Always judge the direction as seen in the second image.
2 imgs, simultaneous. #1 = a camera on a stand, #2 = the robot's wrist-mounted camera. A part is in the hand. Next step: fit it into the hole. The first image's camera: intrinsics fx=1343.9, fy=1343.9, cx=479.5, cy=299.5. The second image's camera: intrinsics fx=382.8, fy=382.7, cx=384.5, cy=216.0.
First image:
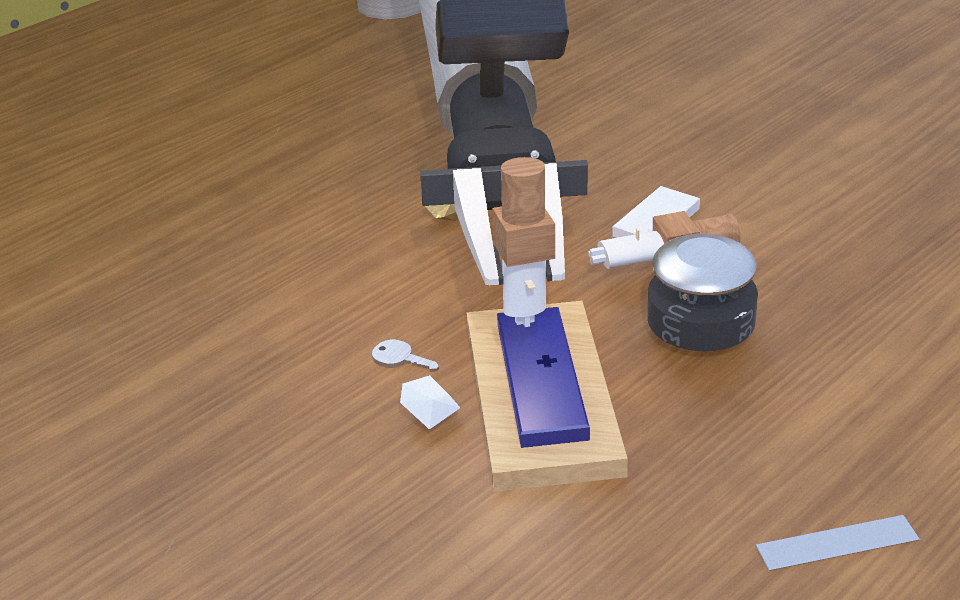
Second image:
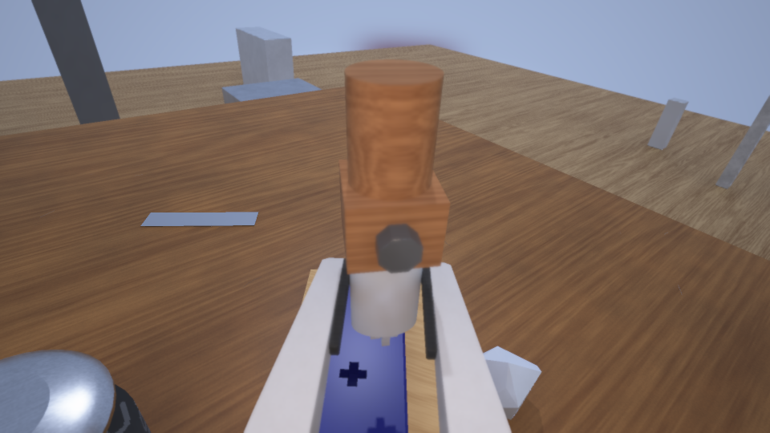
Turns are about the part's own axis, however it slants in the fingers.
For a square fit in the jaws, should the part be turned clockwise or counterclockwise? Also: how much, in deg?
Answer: clockwise, 11 degrees
